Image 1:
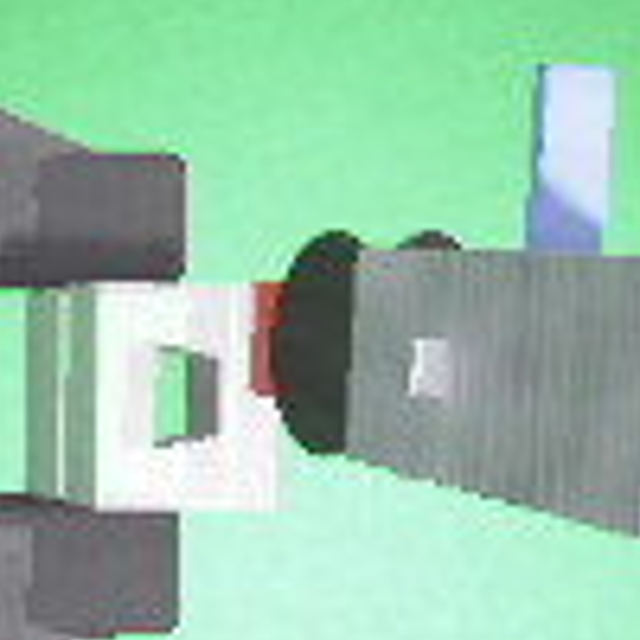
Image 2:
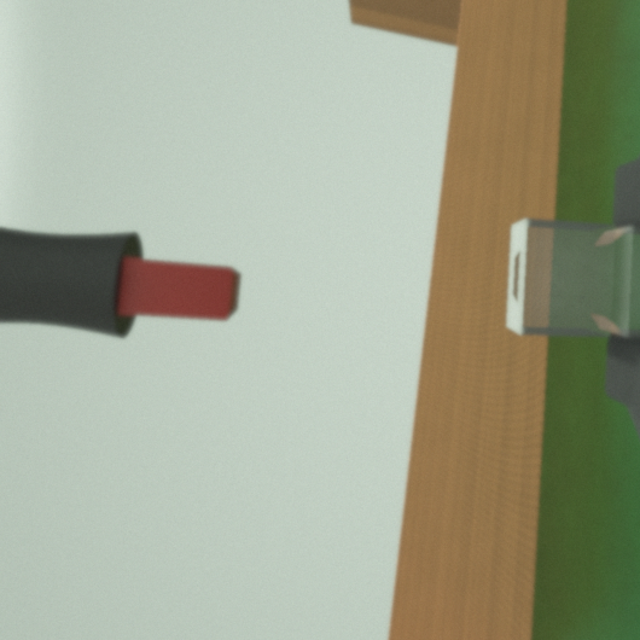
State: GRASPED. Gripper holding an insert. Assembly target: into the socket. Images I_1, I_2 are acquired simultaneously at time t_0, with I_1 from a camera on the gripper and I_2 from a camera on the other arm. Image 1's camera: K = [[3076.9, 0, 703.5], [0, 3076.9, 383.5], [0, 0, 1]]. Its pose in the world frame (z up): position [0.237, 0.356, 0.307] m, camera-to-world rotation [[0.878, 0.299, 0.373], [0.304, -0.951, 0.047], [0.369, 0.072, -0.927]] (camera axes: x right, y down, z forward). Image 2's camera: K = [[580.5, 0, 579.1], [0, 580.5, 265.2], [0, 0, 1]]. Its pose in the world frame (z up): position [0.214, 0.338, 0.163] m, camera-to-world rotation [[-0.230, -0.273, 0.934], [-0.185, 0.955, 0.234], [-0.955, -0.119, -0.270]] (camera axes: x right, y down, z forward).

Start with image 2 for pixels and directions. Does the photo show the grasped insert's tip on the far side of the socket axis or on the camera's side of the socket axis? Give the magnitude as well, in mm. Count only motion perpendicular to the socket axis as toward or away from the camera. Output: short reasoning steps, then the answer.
Image 2: tip at (235, 292), socket at (516, 276)
Image 1: tip at (282, 337), socket at (188, 396)
Let g be the gap along the axis, d the offset away from image 2's camera, and s the offset downward in image 2
s ≈ 2.8 mm
In image 2 it looks 25.1 mm out along the axis: 0.99 g + 0.17 d = 25.1
In image 1 it looks 3.9 mm out along the axis: 0.21 g + 0.98 d - 0.05 s = 3.9
Solving: g = 25.6 mm, d = -1.4 mm
=> camera's side, 1.4 mm

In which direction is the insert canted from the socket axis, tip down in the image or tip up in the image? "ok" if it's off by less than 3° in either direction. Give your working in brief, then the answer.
Tip at (235, 292)
10 mm back along its center line: (104, 283)
If it were straight, that would be at (104, 288)
The difference has a component of 5.2 px up in the image
At about 11.7 px/mm, that's 5.2 / 11.7 = 0.4 mm
Its rear end leans asin(0.4 / 10) = 2° that way, so its tip points down in the image
=> ok

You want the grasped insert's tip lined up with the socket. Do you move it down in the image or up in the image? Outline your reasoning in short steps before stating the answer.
Tip at (235, 292), socket at (516, 276)
Gap along the axis ≈ 25.8 mm
Pushed straight in, it lands at (517, 302)
Its miss has a component of 26.6 px down in the image
Scale that way ≈ 9.64 px/mm
Offset = 26.6 / 9.64 = 2.8 mm
=> up

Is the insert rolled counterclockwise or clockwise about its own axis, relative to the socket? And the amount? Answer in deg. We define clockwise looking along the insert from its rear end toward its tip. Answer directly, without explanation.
clockwise, 2°

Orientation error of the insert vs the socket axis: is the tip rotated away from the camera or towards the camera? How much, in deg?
0°
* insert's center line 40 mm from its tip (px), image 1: (596, 382)
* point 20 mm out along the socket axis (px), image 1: (283, 400)
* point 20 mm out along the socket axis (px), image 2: (309, 266)
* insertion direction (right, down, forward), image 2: [0.96, 0.05, 0.27]
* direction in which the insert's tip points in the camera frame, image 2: [0.96, 0.10, 0.27]
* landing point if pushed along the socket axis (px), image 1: (159, 342)
